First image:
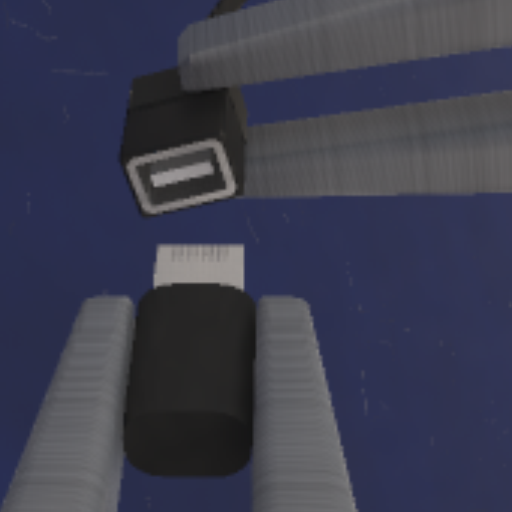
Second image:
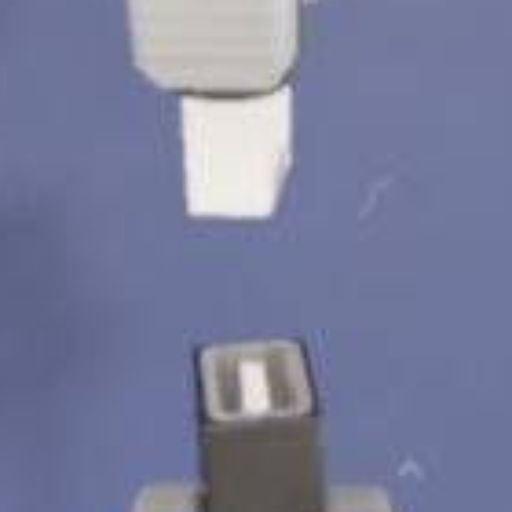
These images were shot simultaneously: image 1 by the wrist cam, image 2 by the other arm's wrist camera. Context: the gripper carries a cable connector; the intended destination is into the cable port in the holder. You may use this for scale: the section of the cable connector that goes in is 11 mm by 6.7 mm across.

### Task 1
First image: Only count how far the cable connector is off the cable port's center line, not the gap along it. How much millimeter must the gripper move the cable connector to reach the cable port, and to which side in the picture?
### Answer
3.8 mm to the left
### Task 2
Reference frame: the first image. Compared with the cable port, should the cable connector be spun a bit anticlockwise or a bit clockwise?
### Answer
anticlockwise
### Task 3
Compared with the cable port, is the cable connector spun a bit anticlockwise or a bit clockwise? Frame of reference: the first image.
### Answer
clockwise
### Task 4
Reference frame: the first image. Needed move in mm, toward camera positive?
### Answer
-0.7 mm
